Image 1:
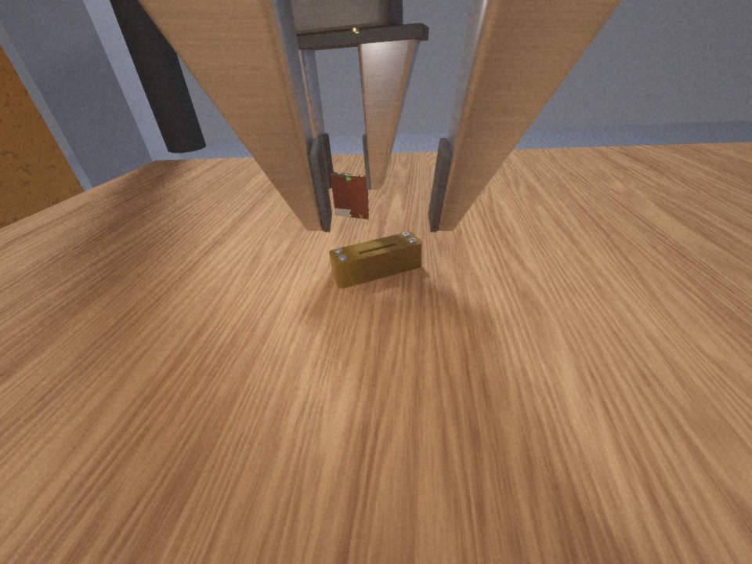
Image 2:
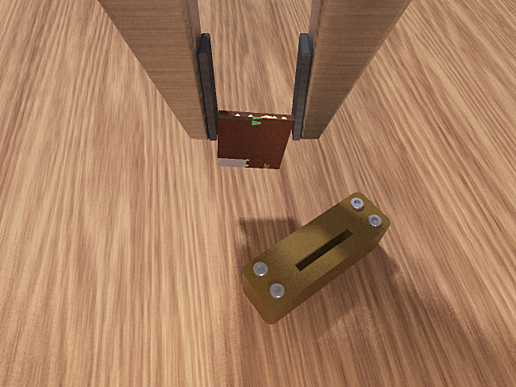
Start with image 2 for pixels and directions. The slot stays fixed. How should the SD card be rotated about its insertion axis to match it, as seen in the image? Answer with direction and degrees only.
counterclockwise 36 degrees

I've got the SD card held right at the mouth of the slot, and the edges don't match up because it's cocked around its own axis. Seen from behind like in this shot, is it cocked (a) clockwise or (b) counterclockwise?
a

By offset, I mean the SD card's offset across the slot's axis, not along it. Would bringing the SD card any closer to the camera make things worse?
No

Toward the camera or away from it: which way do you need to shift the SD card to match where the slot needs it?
Toward

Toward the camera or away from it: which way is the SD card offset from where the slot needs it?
Away

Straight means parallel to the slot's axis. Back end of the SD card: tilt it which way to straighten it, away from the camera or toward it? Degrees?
Away from the camera, 8°

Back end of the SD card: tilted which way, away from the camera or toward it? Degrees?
Toward the camera, 8°

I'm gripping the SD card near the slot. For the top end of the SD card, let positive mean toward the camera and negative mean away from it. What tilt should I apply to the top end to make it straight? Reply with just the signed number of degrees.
-8

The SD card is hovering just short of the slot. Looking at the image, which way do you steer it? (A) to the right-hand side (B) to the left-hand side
A

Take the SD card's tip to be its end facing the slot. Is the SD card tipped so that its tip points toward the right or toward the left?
Its tip points toward the left.

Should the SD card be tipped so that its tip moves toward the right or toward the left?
Its tip should move toward the right.
